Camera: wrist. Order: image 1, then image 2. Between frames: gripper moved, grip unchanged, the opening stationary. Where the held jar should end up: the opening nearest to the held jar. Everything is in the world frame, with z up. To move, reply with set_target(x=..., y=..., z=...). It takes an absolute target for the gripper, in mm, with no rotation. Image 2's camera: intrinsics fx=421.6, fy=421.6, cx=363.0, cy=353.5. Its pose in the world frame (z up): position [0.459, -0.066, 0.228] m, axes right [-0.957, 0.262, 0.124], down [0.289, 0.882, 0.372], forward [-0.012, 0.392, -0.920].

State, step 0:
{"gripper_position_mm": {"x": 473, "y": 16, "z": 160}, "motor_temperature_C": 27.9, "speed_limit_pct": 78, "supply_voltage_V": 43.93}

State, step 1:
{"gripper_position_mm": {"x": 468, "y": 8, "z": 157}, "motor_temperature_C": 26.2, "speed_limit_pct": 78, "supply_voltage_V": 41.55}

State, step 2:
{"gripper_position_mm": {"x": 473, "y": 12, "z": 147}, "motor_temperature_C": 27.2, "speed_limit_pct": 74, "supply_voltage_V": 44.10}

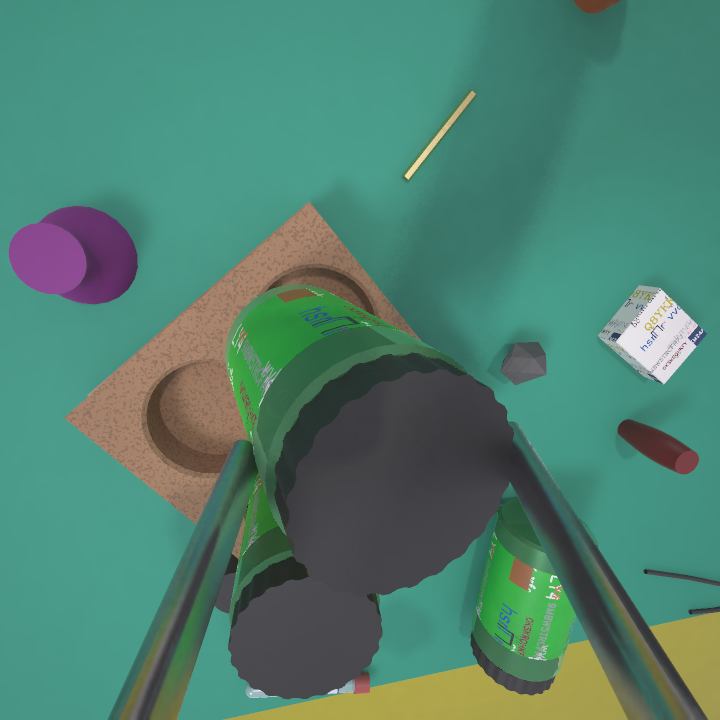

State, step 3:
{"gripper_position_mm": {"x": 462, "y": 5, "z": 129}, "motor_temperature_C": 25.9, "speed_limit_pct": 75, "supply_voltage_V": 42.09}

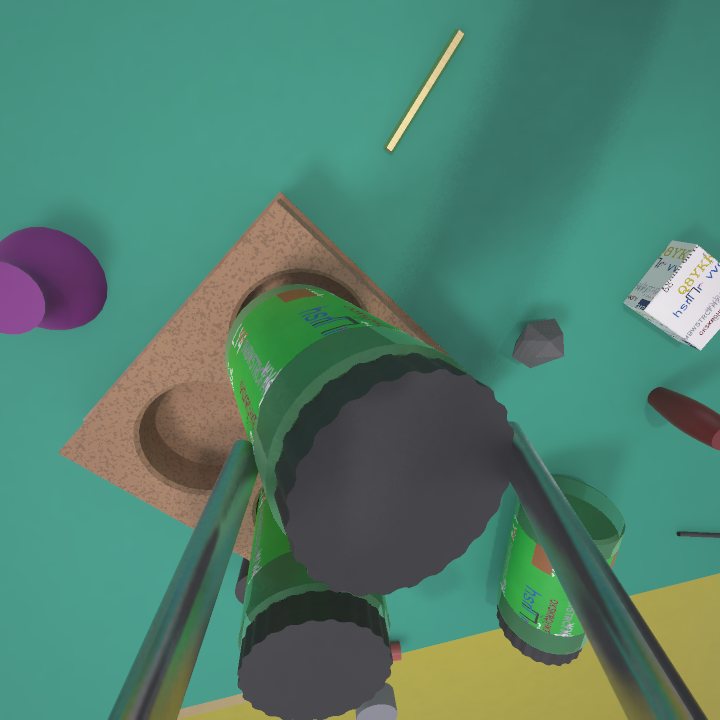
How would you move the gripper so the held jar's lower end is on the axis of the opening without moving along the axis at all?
set_target(x=459, y=4, z=129)
